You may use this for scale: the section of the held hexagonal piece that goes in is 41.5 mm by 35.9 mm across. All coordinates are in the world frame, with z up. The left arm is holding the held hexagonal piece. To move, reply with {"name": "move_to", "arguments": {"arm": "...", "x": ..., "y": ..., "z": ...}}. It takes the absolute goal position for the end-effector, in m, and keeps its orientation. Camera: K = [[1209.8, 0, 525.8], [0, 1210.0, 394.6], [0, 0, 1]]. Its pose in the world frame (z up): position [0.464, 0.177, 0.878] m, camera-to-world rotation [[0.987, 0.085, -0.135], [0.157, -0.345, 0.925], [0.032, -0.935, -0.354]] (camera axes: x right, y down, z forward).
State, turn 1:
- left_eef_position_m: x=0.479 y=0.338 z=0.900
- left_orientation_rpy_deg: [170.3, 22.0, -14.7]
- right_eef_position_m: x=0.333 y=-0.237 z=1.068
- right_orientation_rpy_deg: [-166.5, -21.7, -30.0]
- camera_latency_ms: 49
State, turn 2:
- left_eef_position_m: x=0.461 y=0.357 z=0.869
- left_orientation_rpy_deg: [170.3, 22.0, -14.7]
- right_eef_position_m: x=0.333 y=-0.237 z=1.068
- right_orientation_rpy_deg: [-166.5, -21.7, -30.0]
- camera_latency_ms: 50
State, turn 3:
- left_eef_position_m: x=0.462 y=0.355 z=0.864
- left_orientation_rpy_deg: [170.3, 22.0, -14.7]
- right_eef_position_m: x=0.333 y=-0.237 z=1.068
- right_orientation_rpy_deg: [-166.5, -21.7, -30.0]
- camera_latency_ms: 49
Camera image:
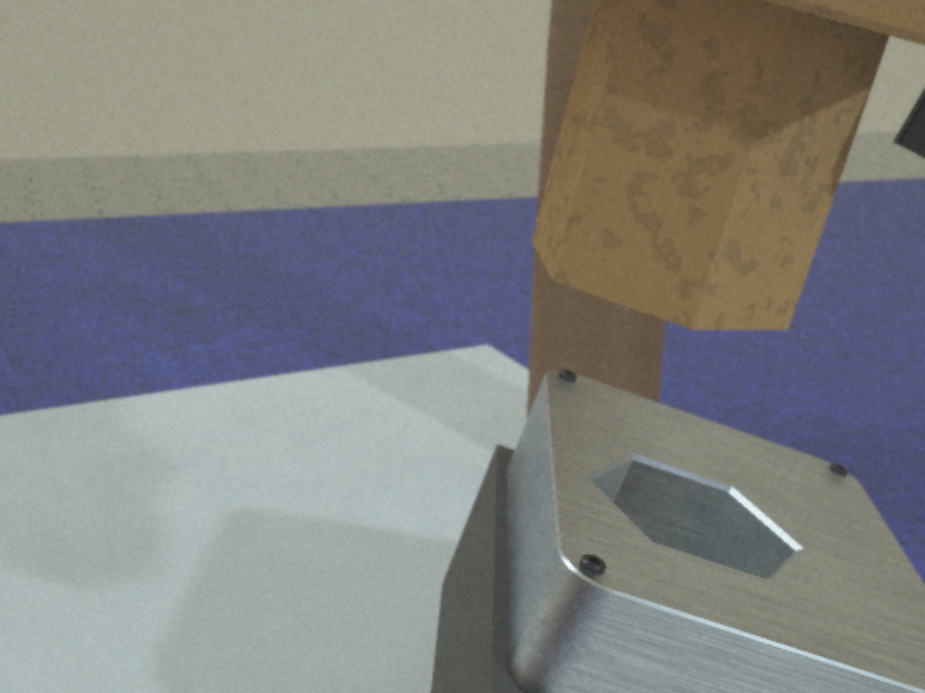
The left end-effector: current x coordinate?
0.462

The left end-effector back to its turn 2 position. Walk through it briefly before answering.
Now at x=0.462 y=0.355 z=0.864
Move by x=-0.001 y=0.002 z=0.005
x: 0.462 - 0.001 = 0.461
y: 0.355 + 0.002 = 0.357
z: 0.864 + 0.005 = 0.869
Final answer: {"name": "move_to", "arguments": {"arm": "left", "x": 0.461, "y": 0.357, "z": 0.869}}

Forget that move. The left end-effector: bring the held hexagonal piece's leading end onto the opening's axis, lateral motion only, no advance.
{"name": "move_to", "arguments": {"arm": "left", "x": 0.485, "y": 0.388, "z": 0.854}}
